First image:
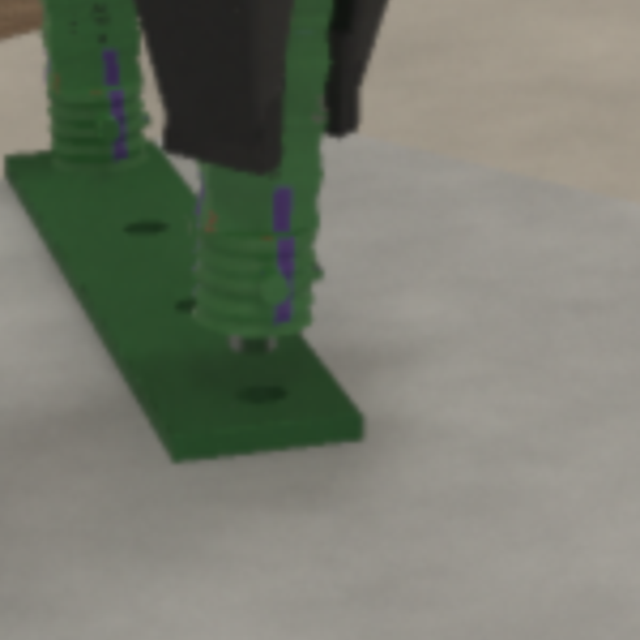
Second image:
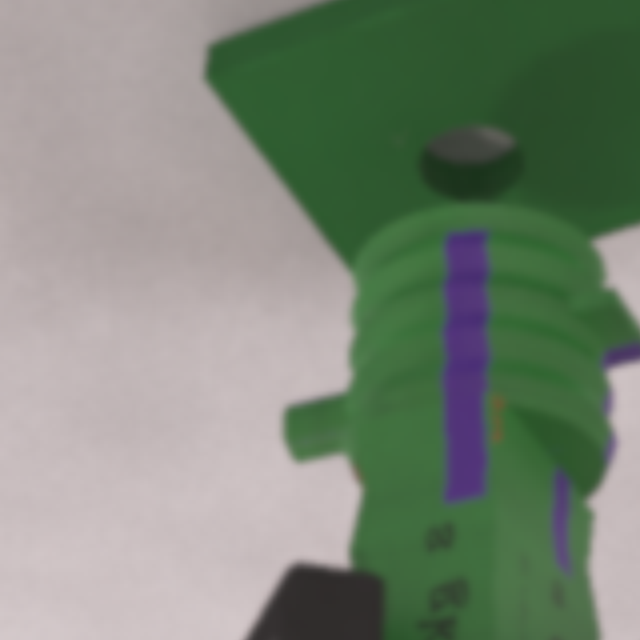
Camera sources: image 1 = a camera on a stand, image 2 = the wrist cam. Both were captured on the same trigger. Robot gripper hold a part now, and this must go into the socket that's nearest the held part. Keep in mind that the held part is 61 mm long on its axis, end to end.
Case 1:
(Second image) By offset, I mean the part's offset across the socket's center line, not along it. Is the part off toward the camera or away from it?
toward
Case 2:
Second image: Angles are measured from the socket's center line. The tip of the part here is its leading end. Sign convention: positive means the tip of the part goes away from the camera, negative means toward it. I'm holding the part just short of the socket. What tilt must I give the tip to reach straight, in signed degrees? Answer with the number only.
6
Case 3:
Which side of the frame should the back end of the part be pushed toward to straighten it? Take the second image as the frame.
Right
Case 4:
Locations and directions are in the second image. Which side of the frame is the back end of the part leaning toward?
Left
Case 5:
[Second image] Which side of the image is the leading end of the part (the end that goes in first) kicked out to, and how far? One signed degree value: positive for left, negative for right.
-2°
